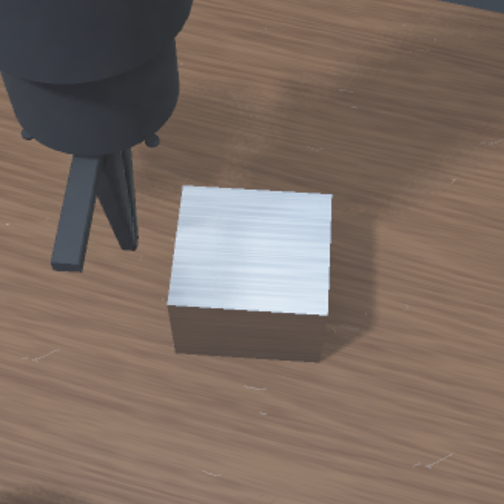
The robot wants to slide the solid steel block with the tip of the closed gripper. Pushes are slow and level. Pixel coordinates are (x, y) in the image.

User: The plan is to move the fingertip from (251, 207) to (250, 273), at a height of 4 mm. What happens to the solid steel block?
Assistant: It slides along with almost no turn.
